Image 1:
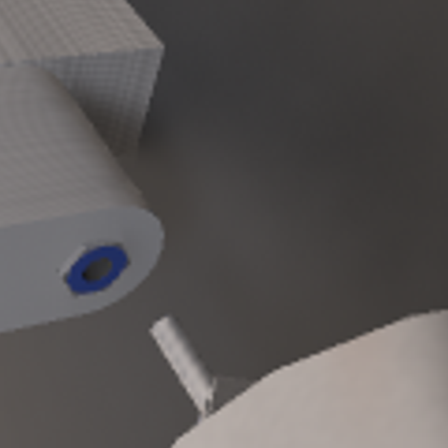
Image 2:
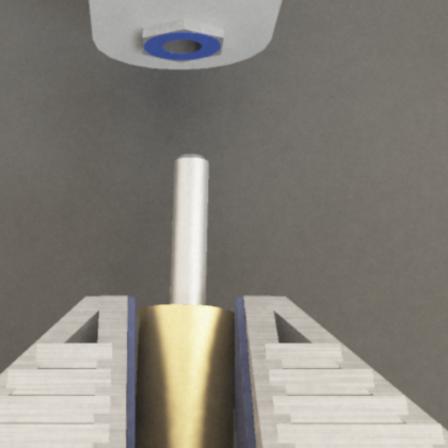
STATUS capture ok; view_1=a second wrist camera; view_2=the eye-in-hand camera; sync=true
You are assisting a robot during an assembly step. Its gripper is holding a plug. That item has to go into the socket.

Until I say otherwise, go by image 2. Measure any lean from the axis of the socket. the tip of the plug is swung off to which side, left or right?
right

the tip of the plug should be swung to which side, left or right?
left

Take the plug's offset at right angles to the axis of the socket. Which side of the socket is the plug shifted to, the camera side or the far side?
The far side, 3.7 mm.

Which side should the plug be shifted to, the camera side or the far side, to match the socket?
The camera side, 3.7 mm.

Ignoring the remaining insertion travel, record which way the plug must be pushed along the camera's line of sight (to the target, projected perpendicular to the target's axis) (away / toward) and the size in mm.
Toward, 3.7 mm

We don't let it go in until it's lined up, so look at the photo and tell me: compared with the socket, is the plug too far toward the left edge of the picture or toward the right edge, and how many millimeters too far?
Toward the right edge, 0.9 mm

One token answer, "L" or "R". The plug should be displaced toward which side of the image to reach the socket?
L
